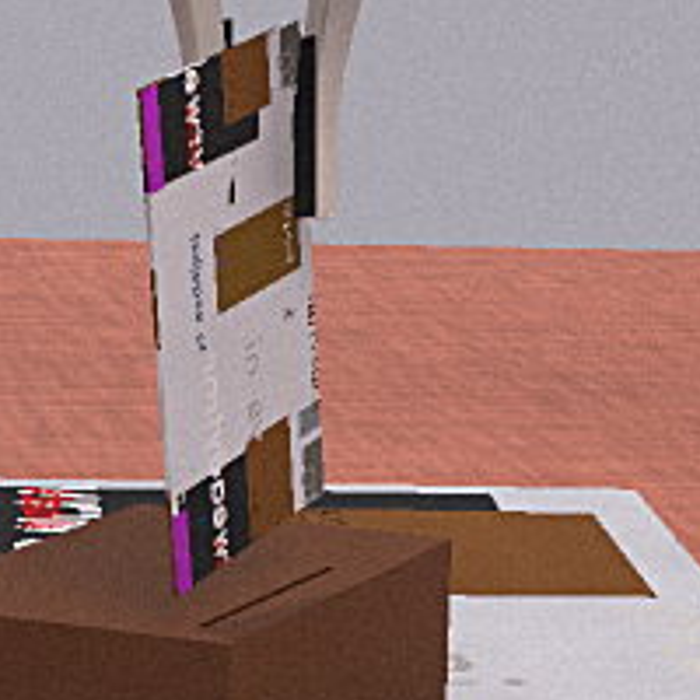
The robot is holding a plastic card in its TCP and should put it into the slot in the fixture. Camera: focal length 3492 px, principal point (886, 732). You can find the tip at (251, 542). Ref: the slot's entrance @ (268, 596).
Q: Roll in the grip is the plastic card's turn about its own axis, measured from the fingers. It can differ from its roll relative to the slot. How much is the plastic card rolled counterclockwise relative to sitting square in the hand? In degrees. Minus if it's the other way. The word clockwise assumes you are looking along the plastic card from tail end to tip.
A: 22

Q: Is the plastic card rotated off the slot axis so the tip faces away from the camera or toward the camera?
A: Away

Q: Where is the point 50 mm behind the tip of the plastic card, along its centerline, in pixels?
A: (234, 264)

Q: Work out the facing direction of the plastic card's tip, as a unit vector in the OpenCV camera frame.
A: [-0.02, 0.91, 0.41]

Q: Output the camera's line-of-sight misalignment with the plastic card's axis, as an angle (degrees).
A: 69 degrees

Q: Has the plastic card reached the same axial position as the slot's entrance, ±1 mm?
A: No

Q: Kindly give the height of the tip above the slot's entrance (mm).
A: 9.6 mm

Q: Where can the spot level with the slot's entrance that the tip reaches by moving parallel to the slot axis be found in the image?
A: (251, 596)
